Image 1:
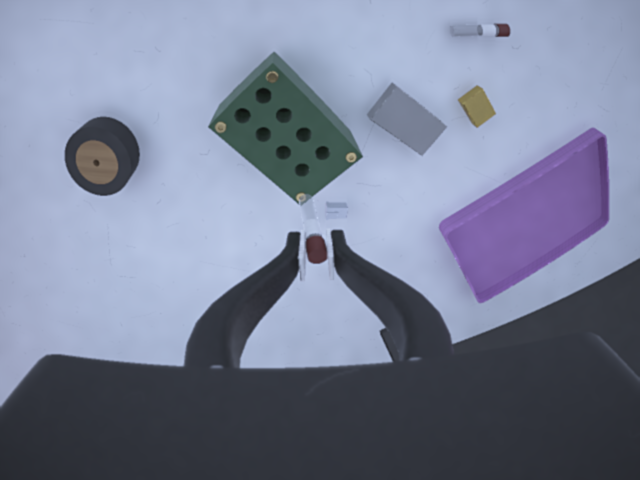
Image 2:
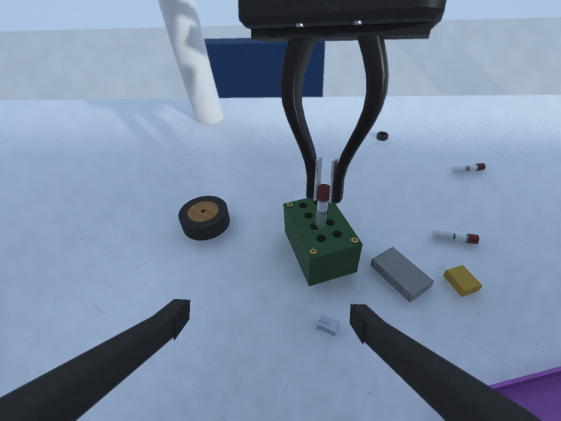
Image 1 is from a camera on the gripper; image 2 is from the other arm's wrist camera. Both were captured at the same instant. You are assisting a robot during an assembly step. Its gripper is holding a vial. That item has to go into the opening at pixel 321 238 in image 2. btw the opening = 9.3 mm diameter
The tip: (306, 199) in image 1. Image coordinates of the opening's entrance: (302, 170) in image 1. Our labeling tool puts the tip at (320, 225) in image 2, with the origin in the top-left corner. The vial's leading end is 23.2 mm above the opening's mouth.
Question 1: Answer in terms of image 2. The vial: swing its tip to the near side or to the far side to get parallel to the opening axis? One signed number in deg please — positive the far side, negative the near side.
-5
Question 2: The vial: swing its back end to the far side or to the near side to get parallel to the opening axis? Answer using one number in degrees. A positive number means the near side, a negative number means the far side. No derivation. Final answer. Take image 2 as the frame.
-5
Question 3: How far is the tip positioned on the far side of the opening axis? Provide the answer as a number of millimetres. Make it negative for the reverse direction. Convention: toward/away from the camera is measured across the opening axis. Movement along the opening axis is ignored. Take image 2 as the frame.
-6.4
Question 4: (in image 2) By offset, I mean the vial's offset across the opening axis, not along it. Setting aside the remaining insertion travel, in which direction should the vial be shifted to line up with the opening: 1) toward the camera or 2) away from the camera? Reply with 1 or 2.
2
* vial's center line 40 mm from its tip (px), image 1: (316, 250)
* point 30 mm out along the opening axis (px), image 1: (305, 196)
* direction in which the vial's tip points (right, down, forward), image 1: [-0.16, -0.69, 0.71]
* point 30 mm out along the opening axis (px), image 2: (322, 214)
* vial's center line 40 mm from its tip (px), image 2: (323, 192)
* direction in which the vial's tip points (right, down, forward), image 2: [0.01, 0.68, 0.73]
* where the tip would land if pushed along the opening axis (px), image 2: (319, 243)
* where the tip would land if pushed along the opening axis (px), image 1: (303, 179)
